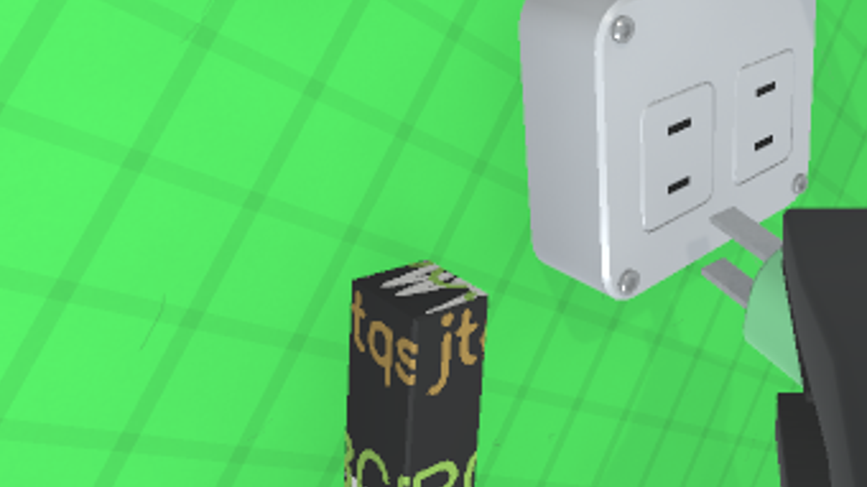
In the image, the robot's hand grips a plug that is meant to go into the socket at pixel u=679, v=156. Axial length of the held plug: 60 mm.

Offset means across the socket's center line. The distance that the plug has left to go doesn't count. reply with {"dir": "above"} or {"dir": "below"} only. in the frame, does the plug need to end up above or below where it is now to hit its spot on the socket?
{"dir": "above"}
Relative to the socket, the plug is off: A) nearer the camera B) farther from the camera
B
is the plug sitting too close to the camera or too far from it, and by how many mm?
too far from the camera, 9.0 mm
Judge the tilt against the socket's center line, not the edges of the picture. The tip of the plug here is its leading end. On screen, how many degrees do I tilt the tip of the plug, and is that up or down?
12.2°, down
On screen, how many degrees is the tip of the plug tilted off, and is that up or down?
12.2°, up
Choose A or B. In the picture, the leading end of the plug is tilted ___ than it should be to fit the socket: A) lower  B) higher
B
